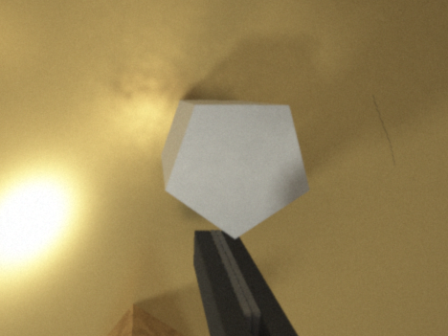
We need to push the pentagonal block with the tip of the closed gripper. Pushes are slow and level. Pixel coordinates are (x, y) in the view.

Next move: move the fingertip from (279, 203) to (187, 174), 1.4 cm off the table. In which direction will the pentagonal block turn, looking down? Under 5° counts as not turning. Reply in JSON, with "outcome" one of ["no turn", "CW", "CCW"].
{"outcome": "CW"}
